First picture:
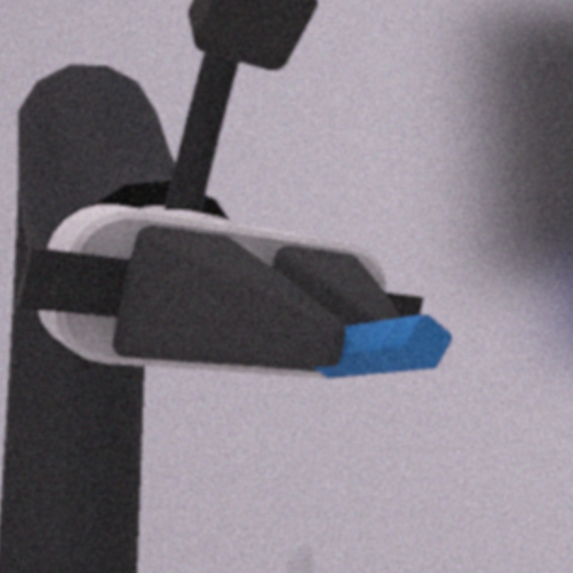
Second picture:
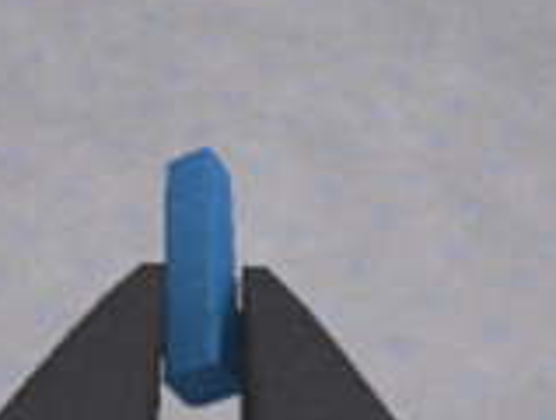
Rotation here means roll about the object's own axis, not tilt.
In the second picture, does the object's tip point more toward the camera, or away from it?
Away
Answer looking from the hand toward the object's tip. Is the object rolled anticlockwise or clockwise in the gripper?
Anticlockwise
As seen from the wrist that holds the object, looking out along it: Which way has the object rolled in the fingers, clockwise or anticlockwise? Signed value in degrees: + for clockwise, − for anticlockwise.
-30
